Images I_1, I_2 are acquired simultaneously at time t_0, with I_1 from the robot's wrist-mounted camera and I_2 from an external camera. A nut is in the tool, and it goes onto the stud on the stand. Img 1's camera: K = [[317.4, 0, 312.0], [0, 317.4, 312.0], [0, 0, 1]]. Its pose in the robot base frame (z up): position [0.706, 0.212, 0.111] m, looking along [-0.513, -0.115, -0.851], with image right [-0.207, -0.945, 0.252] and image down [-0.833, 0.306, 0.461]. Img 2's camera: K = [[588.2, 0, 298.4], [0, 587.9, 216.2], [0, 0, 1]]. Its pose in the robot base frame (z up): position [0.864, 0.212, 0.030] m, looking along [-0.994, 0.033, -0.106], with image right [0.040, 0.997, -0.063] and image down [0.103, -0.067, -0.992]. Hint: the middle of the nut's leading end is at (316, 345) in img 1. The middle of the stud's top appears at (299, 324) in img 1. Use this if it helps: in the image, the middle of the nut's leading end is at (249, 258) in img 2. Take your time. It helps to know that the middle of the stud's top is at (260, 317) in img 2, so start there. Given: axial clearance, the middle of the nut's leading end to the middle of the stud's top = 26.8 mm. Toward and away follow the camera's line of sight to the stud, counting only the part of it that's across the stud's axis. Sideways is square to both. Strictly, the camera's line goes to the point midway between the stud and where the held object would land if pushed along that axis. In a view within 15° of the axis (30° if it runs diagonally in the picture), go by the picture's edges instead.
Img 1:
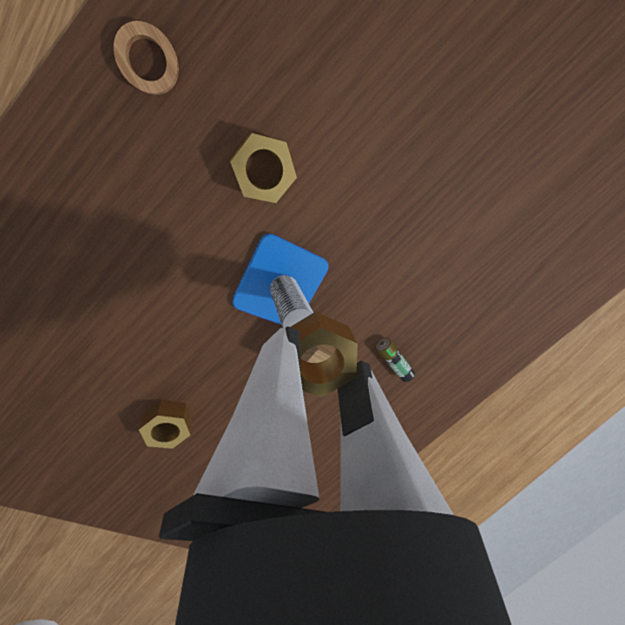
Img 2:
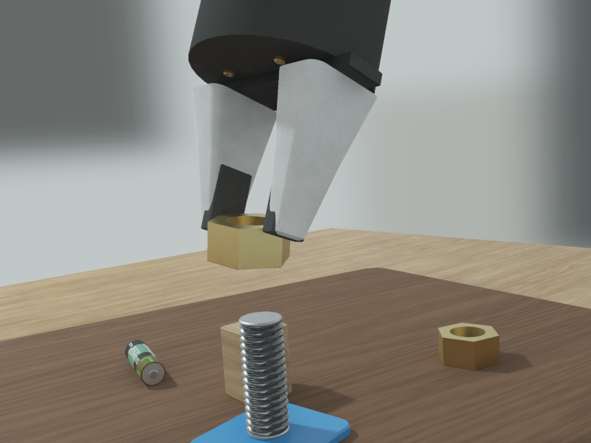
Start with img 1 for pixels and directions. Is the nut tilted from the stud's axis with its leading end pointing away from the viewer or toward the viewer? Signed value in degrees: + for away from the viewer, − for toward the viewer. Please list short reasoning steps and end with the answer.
Leading end at (316, 345)
10 mm back along its center line: (319, 356)
If it were straight, that would be at (321, 357)
The difference has a component of 1.7 px toward the viewer
At about 1.68 px/mm, that's 1.7 / 1.68 = 1.0 mm
Its rear end leans asin(1.0 / 10) = 6° that way, so its leading end points away from the viewer
So: +6

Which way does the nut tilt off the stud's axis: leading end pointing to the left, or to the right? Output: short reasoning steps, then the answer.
Leading end at (316, 345)
10 mm back along its center line: (319, 356)
If it were straight, that would be at (321, 357)
The difference has a component of 1.9 px to the left
At about 2.16 px/mm, that's 1.9 / 2.16 = 0.9 mm
Its rear end leans asin(0.9 / 10) = 5° that way, so its leading end points to the right
So: Right

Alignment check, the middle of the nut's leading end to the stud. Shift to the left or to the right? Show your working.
Leading end at (316, 345), stud at (299, 324)
Gap along the axis ≈ 26.8 mm
Pushed straight on, it lands at (303, 319)
Its miss has a component of 5.5 px to the right
Scale that way ≈ 1.77 px/mm
Offset = 5.5 / 1.77 = 3.1 mm
So: Left

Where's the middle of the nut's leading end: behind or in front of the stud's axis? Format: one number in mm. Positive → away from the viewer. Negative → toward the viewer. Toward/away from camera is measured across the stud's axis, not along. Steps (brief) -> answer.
Img 1: leading end at (316, 345), stud at (299, 324)
Img 2: leading end at (249, 258), stud at (260, 317)
Let g be the gap along the axis, d the offset away from img 1's camera, and s the offset to the right in img 1
s ≈ 3.1 mm
In img 1 it looks 12.8 mm out along the axis: 0.54 g + 0.84 d - 0.01 s = 12.8
In img 2 it looks 25.3 mm out along the axis: 0.96 g + 0.27 d - 0.02 s = 25.3
Solving: g = 27.0 mm, d = -2.1 mm
So: -2.1
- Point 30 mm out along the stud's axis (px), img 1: (313, 354)
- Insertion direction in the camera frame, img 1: [-0.25, -0.46, 0.85]
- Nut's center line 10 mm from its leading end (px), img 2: (250, 236)
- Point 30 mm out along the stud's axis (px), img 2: (255, 250)
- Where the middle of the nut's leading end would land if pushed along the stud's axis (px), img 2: (253, 319)
